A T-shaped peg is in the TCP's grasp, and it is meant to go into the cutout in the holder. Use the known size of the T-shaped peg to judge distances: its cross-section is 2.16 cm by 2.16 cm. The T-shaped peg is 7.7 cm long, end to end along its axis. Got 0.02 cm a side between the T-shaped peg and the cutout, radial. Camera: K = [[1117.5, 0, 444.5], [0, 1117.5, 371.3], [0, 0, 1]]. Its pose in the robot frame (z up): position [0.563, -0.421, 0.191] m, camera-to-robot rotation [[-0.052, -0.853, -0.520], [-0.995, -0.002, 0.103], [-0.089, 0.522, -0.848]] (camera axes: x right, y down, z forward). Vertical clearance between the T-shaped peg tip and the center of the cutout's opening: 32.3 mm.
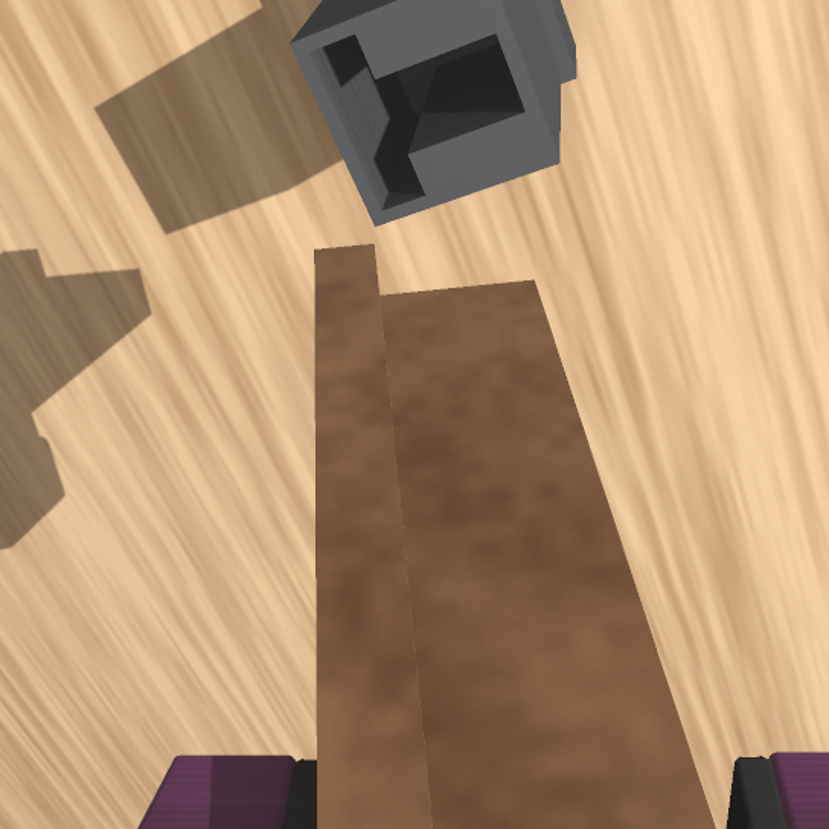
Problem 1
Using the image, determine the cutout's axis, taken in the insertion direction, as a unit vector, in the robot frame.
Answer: [0.00, 0.00, -1.00]
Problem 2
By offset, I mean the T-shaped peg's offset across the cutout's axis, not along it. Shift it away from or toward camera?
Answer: Toward
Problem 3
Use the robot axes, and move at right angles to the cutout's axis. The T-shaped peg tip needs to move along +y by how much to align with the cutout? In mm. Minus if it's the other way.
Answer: 2.9
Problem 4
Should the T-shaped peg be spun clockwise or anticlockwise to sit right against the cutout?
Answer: anticlockwise
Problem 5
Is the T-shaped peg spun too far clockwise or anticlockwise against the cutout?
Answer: clockwise
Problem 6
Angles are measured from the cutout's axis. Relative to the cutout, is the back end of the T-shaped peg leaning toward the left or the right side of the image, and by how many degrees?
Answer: Toward the right side, 11.1 degrees
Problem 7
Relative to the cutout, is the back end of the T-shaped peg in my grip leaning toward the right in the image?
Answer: Yes
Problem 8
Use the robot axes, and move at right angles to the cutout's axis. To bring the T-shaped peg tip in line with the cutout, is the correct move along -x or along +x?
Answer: +x
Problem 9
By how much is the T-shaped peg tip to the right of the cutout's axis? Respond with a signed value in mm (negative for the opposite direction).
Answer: 6.6
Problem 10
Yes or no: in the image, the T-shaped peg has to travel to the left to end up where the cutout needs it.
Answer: Yes
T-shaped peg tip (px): (431, 327)
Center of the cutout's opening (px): (427, 104)
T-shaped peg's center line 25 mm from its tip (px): (456, 482)
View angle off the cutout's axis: 19.1°
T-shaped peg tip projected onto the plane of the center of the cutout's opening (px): (456, 204)
